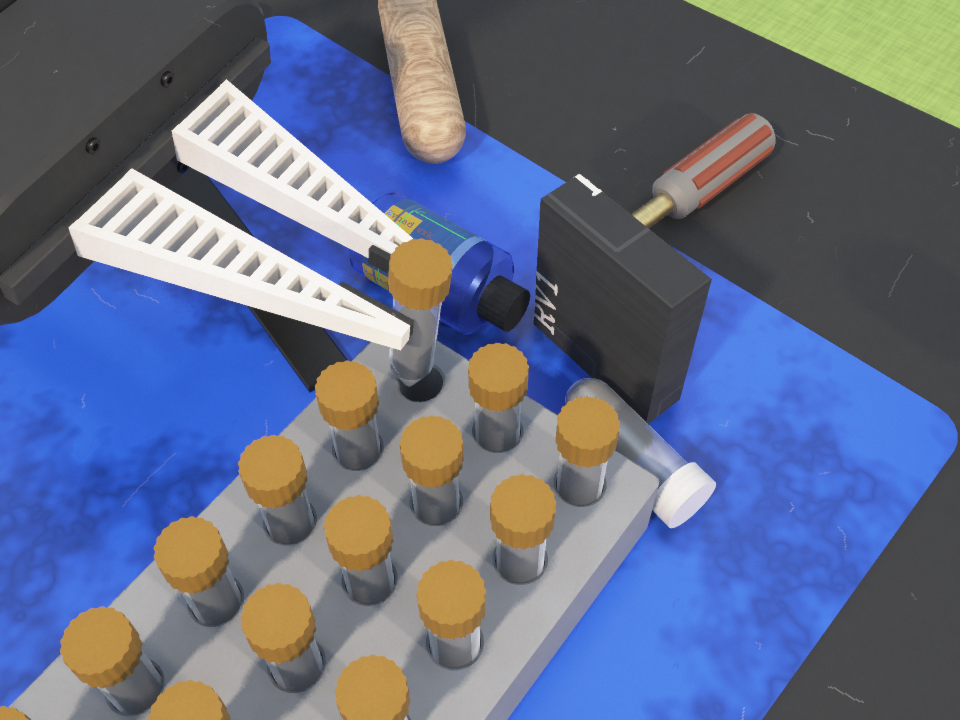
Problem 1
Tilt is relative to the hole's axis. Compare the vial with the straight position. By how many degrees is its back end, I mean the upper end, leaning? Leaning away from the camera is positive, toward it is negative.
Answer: -3°
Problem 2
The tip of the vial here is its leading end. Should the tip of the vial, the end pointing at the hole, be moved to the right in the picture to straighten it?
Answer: Yes
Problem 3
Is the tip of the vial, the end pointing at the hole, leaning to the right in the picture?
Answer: No
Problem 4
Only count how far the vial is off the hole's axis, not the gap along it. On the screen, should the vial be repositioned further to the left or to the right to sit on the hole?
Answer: It should be repositioned further to the right.
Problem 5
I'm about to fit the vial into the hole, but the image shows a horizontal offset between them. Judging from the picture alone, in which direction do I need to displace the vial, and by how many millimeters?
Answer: Right, 3.7 mm.
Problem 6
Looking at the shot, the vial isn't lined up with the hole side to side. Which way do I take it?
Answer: Right
